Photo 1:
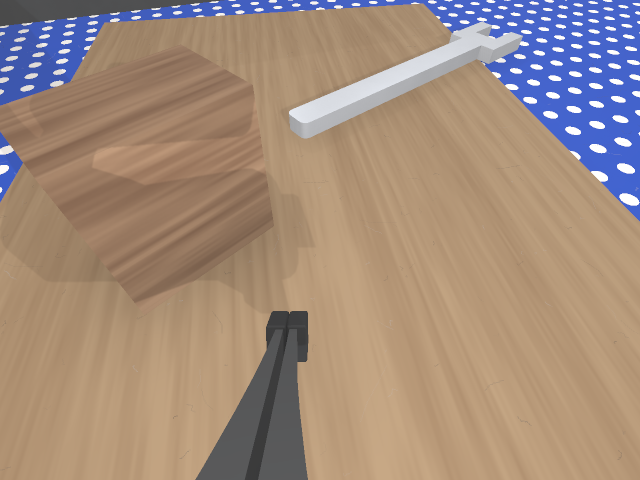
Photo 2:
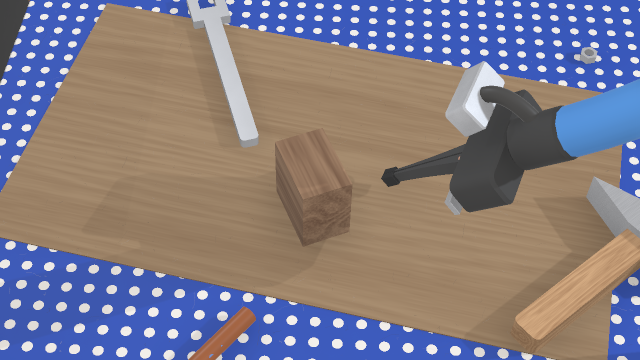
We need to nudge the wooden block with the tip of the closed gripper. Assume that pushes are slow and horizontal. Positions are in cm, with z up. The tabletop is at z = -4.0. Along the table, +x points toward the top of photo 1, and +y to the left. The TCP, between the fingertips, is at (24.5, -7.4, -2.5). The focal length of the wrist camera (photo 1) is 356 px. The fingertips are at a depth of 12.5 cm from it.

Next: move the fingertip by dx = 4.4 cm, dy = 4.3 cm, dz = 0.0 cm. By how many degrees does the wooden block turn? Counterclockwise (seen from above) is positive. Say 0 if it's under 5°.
0
